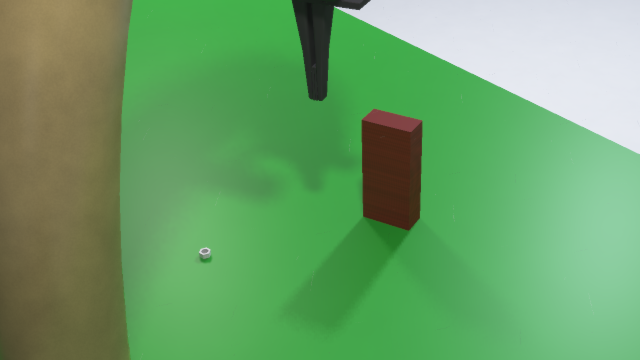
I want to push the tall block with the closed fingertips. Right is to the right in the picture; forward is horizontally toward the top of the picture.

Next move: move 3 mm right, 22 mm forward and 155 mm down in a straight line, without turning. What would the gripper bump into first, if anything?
The table
